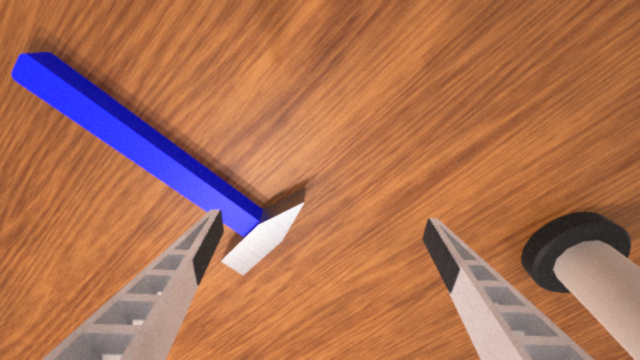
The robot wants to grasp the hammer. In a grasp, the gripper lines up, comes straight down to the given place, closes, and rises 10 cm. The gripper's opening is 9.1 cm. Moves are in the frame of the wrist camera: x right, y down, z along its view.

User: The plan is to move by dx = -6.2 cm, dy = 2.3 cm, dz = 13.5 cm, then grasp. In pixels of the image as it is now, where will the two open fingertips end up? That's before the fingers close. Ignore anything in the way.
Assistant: (205, 224) and (304, 228)

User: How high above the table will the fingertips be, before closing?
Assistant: 1.2 cm

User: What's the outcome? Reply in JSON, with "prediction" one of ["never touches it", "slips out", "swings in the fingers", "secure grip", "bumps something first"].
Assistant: {"prediction": "secure grip"}
